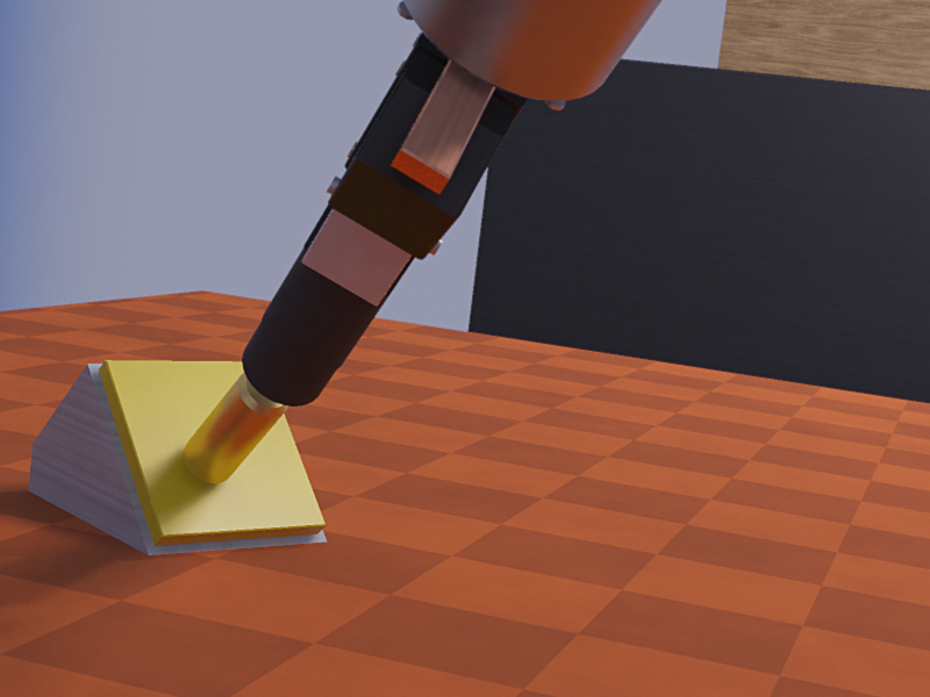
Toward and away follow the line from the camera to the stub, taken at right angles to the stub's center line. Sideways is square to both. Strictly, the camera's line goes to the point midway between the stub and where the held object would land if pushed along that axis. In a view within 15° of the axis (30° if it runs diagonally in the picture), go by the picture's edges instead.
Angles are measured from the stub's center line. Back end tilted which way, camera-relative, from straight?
Toward the camera.
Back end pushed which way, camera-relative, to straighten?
Away from the camera.
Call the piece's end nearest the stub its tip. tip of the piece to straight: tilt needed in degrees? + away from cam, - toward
-4°
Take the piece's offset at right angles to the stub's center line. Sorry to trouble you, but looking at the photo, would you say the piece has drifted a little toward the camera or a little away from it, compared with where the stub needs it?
toward
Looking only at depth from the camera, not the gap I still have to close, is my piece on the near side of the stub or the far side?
It's on the near side.
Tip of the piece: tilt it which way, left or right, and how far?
5° to the left
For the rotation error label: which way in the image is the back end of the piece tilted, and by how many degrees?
Left, 5°
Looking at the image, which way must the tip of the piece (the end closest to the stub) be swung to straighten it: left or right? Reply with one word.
left
